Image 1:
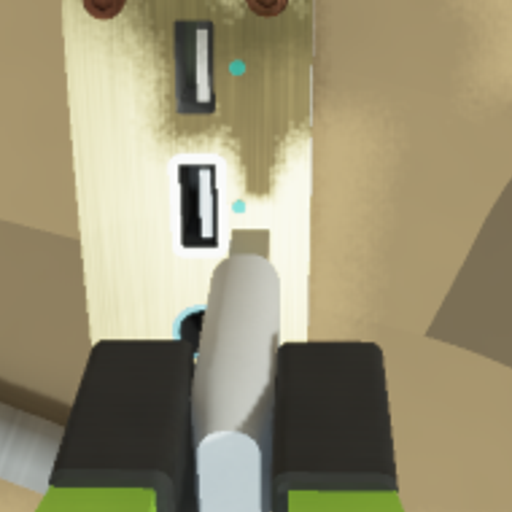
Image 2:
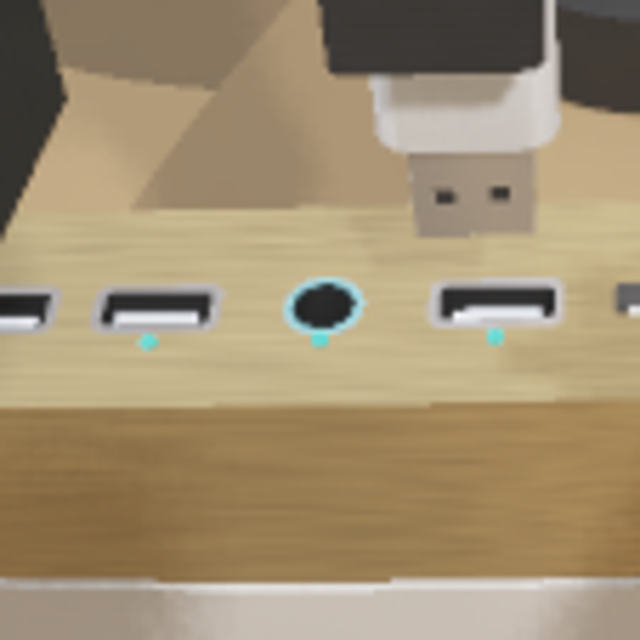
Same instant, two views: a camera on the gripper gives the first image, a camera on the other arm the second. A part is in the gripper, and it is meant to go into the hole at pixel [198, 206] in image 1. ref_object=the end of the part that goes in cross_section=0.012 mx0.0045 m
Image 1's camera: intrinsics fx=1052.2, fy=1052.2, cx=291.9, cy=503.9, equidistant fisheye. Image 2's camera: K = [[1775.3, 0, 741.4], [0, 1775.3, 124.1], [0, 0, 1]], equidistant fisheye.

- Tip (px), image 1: [251, 275]
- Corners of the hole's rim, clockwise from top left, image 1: [177, 162], [217, 162], [219, 249], [181, 249]
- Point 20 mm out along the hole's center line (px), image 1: [183, 272]
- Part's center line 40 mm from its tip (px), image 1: [230, 486]
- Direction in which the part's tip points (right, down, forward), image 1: [0.01, -0.63, 0.78]
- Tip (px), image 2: [476, 222]
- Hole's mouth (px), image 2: [496, 302]
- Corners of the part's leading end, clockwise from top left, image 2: [418, 208], [537, 205], [536, 236], [415, 239]
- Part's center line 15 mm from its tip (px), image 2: [466, 105]
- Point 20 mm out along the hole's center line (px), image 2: [485, 165]
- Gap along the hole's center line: 19 mm
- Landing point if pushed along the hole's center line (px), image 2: [489, 355]
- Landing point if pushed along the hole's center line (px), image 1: [257, 211]
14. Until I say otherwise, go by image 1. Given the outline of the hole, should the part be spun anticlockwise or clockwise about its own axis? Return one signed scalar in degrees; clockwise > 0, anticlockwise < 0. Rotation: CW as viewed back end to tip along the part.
0
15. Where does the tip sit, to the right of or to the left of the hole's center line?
Right
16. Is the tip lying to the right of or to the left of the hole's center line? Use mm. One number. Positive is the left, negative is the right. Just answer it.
-8
